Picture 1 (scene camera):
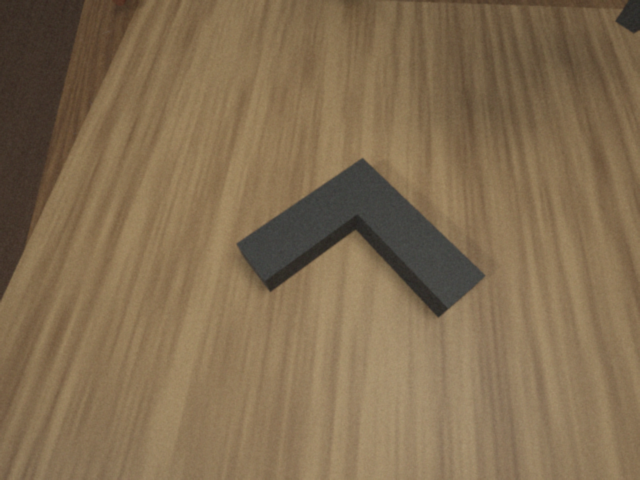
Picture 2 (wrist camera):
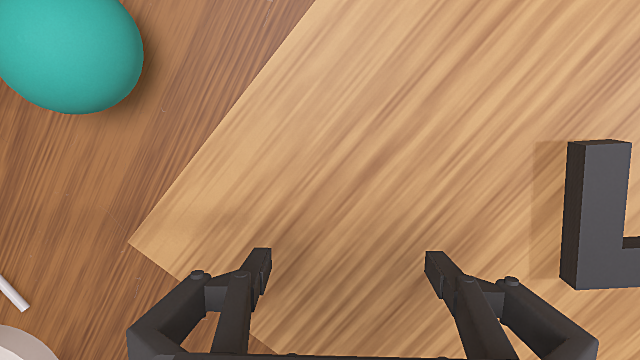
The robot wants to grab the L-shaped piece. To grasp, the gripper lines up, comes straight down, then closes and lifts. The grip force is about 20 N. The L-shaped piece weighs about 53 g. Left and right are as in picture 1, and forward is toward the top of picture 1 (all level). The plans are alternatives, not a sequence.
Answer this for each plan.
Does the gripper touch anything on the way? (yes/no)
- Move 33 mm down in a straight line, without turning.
no
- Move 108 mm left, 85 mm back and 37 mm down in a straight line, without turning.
no
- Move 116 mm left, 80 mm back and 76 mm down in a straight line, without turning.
yes
